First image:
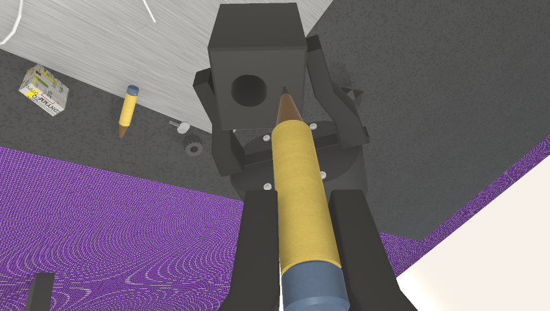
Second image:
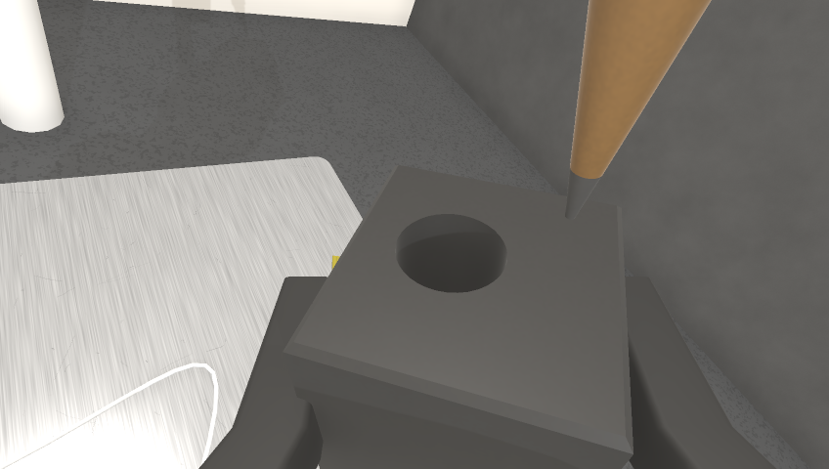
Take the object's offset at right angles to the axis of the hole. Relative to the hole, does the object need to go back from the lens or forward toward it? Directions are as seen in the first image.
Back from the lens, 5.5 mm.
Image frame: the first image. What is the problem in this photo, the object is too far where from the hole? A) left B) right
B
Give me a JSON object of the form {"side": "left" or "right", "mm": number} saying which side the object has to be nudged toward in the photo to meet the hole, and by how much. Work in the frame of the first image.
{"side": "left", "mm": 15.8}
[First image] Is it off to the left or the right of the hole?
right
